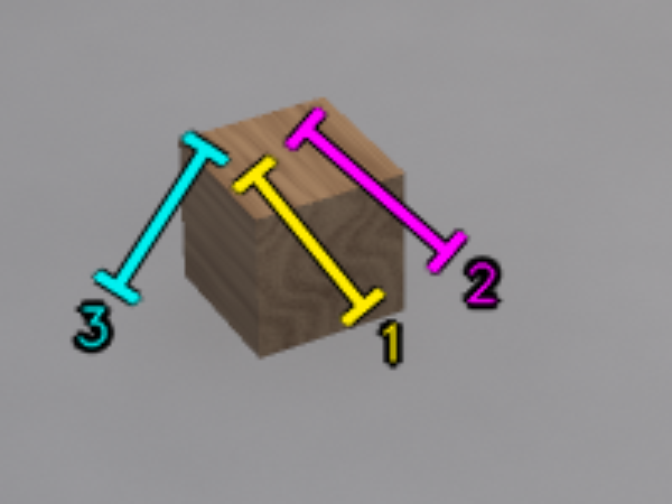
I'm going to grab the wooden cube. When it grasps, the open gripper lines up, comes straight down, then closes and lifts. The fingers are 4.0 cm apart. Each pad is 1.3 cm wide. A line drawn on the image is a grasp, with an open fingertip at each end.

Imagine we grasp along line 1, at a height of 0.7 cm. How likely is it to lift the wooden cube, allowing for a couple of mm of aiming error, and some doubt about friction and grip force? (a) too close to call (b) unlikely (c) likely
c
